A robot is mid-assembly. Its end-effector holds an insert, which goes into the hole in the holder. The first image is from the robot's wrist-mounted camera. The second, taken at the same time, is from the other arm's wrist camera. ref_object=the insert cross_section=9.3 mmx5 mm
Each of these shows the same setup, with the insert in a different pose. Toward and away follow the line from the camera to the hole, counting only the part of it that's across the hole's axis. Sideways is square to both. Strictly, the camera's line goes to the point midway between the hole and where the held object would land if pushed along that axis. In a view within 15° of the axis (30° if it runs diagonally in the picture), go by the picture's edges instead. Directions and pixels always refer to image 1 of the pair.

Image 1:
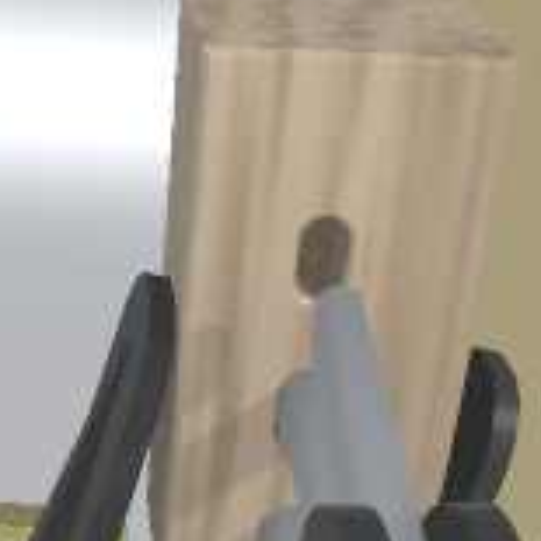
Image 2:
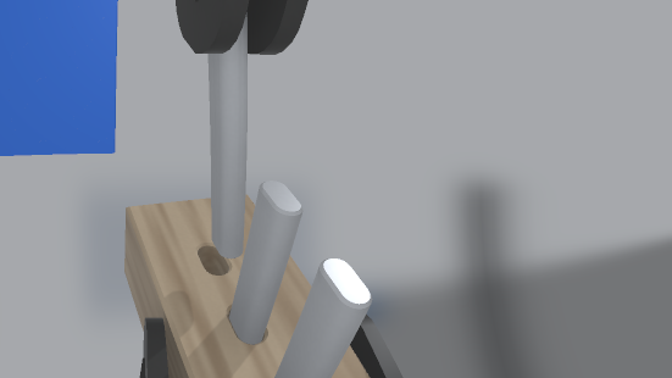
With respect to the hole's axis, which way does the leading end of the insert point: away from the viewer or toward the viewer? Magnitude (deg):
7.0 degrees away

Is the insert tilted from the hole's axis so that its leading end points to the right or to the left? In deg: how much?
3.6 degrees right

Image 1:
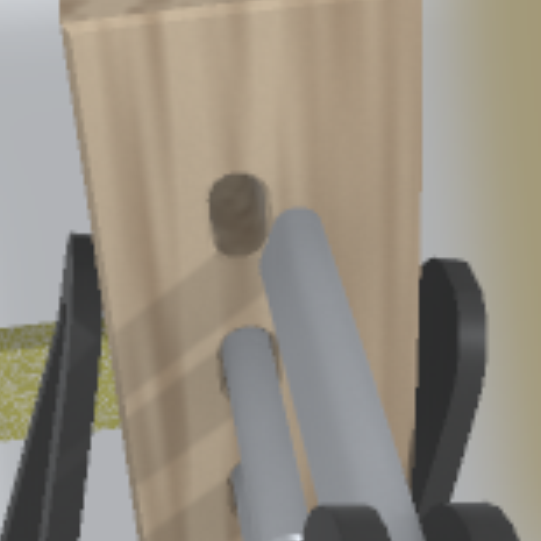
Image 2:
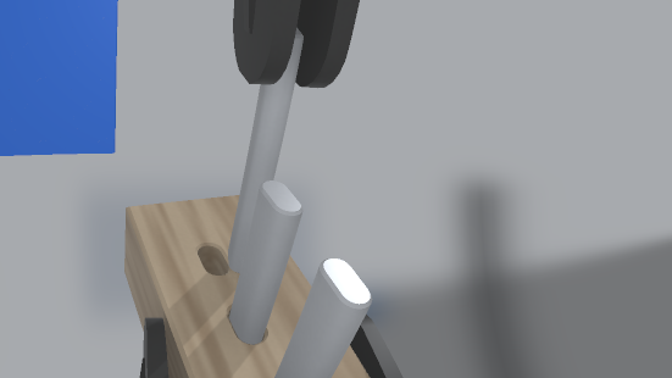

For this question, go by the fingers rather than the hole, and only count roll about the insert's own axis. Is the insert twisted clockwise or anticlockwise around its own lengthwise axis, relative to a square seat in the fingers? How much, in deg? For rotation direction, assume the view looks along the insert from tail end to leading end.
10.8 degrees clockwise

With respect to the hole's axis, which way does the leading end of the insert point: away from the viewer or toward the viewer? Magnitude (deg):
0.2 degrees toward

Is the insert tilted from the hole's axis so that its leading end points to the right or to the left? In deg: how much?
0.7 degrees left

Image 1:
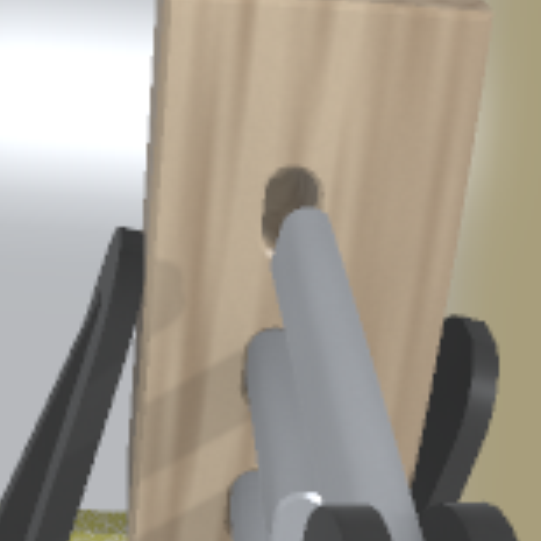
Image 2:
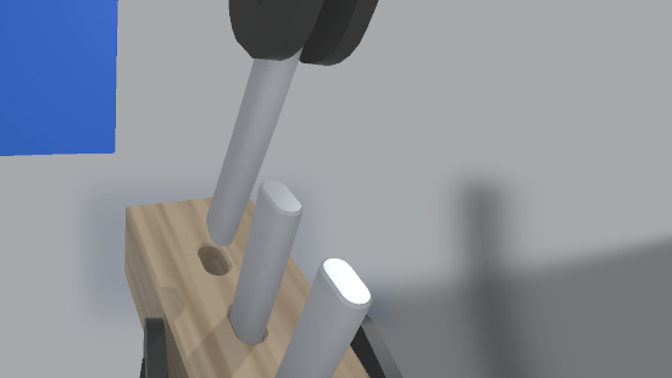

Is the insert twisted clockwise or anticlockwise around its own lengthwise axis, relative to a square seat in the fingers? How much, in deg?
7.7 degrees clockwise

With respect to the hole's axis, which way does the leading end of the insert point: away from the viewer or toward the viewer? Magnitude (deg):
9.1 degrees toward

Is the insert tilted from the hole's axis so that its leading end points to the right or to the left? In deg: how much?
0.6 degrees left

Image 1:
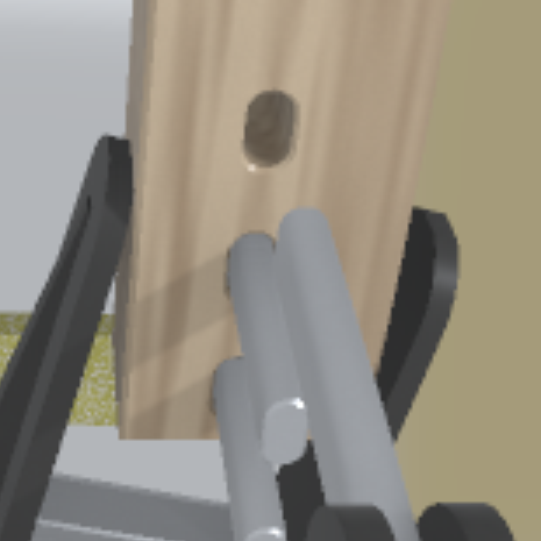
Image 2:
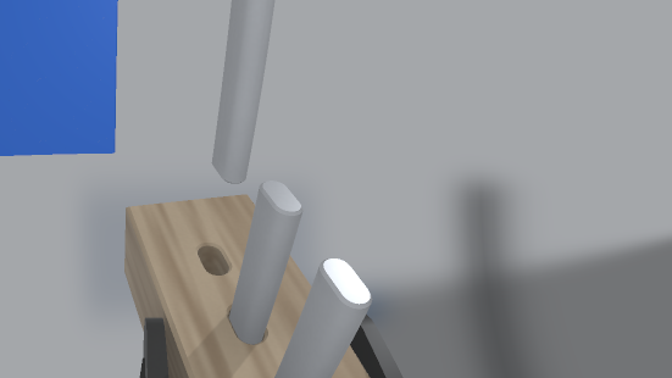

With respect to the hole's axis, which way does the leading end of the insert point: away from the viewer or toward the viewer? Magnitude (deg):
0.0 degrees

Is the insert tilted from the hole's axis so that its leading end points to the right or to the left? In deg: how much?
0.0 degrees

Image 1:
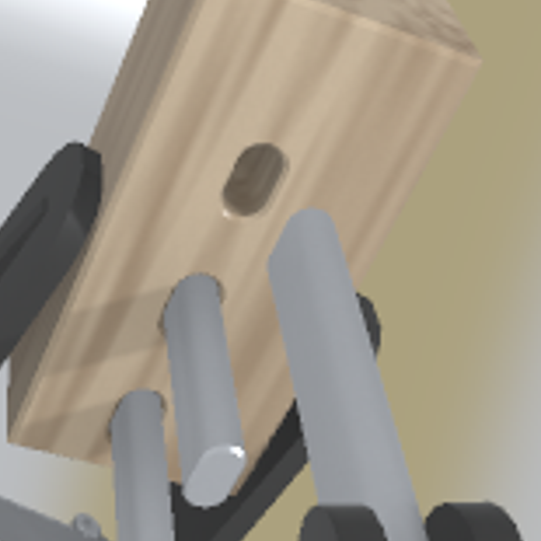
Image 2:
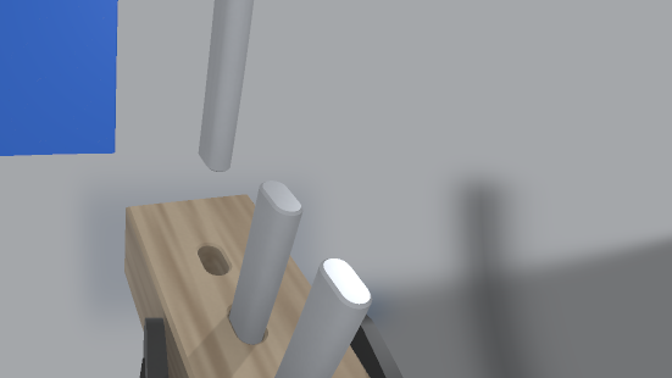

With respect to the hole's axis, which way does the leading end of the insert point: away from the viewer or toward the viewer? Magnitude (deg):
0.0 degrees

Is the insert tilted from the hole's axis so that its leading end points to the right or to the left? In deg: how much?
0.0 degrees
